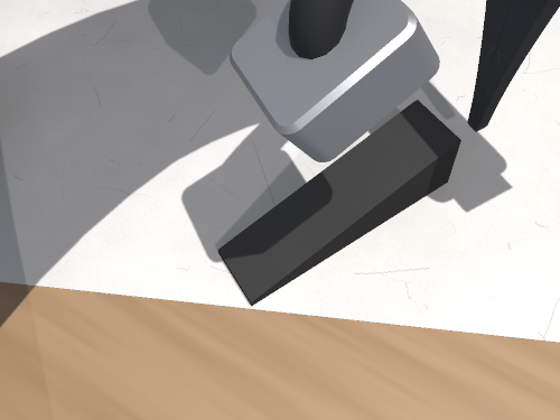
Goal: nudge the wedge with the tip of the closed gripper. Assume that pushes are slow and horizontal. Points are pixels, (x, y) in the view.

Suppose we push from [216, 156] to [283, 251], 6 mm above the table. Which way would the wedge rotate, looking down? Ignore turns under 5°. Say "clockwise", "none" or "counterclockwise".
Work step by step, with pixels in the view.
In the view, it goes mostly down.
The center of mass is at [365, 187]. Projected to the push's height, it's at [364, 193].
The push's line passes left of the center of mass.
Pushing down, left of the center of mass, turns it counterclockwise.
Answer: counterclockwise
